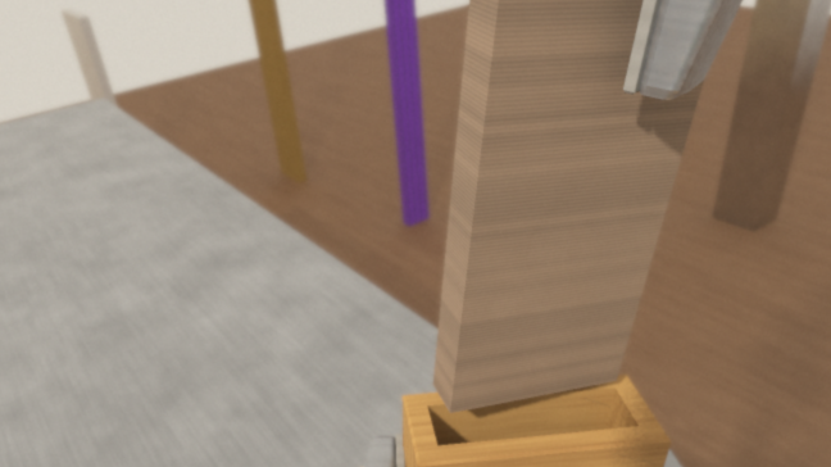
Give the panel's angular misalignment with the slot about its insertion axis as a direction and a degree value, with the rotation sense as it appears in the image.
anticlockwise 12 deg
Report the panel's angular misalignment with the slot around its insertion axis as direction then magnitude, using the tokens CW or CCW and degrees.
CCW 12
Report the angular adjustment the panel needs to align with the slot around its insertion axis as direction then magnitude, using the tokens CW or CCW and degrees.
CW 12
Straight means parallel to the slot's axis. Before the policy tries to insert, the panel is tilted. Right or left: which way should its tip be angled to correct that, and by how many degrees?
Right, 3 degrees
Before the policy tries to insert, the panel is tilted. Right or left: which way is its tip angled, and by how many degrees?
Left, 3 degrees
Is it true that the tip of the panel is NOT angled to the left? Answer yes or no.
no
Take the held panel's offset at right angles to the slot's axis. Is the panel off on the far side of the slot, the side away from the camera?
Yes
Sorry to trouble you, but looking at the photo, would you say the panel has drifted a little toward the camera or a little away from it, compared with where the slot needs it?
away
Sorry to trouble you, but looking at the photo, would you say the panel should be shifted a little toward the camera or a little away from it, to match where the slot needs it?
toward
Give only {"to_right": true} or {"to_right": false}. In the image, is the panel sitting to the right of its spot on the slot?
{"to_right": false}
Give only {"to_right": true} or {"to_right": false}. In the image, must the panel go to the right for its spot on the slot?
{"to_right": true}
